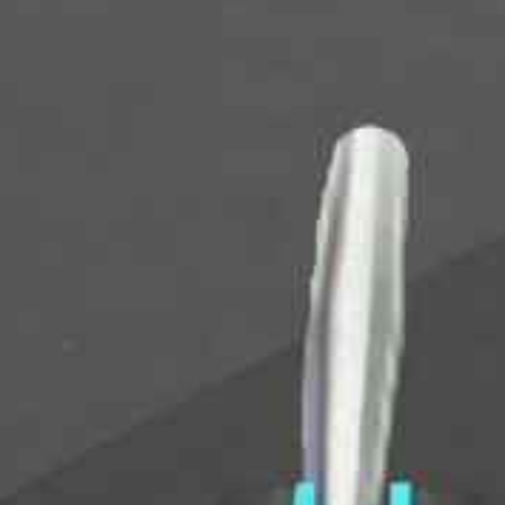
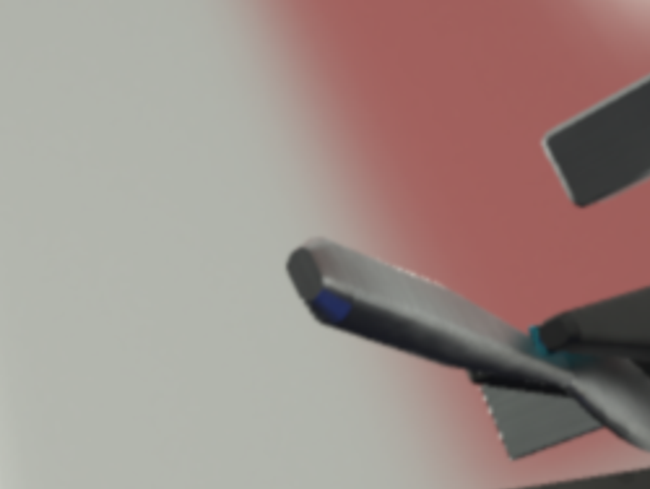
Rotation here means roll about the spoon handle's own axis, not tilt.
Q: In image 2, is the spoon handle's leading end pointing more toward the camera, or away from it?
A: toward
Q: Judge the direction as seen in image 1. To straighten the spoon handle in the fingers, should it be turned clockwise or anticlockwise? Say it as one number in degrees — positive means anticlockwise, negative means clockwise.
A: 12.8
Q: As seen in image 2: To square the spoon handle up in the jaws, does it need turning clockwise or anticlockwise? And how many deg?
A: clockwise, 12.8°
